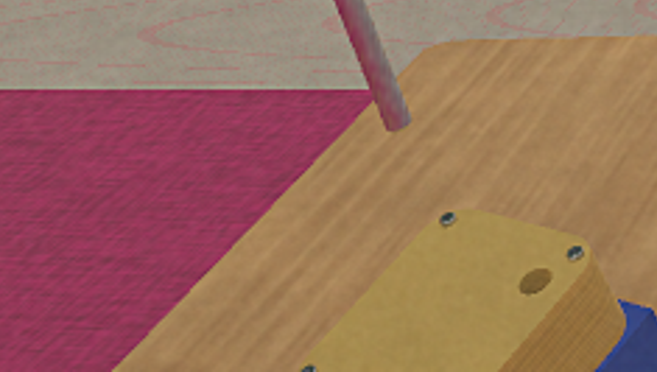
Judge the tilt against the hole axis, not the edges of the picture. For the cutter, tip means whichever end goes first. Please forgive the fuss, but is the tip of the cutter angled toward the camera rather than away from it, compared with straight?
Yes
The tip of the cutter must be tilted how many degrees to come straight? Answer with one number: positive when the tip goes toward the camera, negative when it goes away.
-14.1°
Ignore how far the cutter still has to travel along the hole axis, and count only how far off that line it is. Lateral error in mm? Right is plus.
-10.3 mm
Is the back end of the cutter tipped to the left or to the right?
right
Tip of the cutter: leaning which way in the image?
Left
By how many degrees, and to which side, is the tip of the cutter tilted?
6.1° to the left
